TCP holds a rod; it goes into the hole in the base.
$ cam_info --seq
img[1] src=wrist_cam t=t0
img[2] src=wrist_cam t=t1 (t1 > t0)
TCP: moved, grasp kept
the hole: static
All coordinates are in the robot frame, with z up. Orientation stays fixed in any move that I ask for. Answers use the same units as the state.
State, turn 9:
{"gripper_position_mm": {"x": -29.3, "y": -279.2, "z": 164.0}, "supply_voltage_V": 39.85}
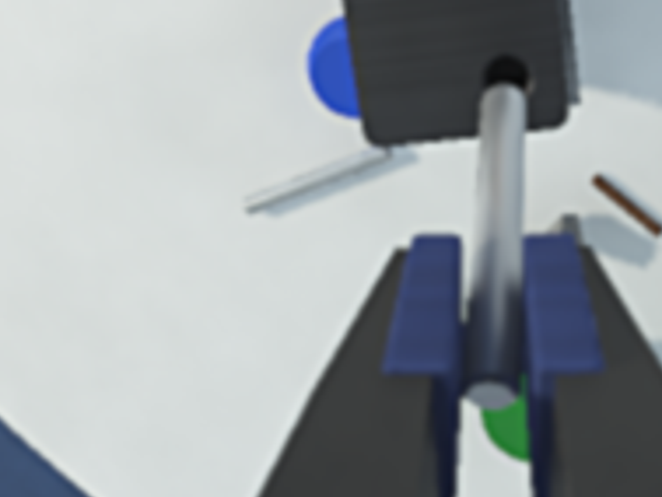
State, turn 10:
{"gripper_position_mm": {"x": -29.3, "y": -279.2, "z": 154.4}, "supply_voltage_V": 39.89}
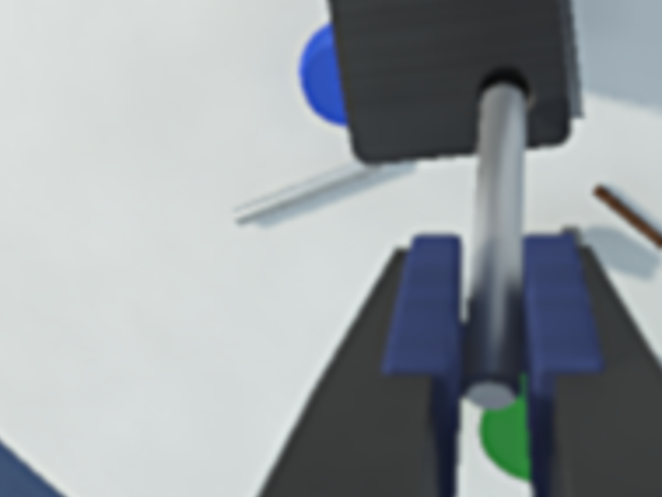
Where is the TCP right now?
{"x": -29.3, "y": -279.2, "z": 154.4}

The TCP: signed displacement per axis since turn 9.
{"x": 0.0, "y": 0.0, "z": -9.6}

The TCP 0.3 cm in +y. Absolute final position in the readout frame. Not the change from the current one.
{"x": -29.3, "y": -276.2, "z": 154.4}
